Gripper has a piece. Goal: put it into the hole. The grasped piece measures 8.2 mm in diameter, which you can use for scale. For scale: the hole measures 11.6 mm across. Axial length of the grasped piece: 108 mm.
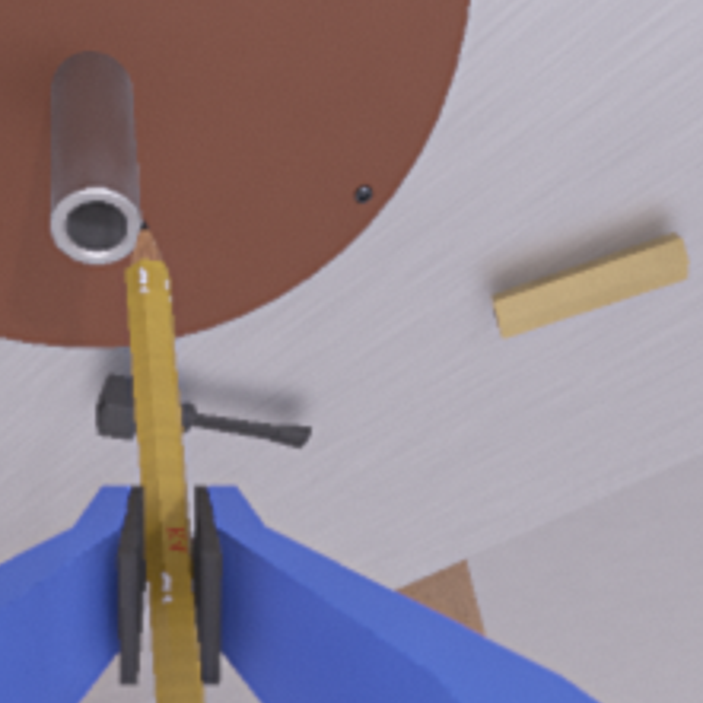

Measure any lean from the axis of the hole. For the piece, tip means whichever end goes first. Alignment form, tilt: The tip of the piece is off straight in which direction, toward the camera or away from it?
The tip is off straight by 11° toward the camera.

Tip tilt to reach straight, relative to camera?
11° away from the camera.

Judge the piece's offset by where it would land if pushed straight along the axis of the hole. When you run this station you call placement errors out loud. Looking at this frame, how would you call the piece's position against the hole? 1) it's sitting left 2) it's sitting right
2

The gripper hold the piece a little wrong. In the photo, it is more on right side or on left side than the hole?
Right side

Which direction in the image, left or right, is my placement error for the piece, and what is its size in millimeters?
Right, 8.7 mm

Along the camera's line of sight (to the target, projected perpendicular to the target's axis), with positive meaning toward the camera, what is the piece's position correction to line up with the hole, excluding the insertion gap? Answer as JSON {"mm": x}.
{"mm": -1.5}
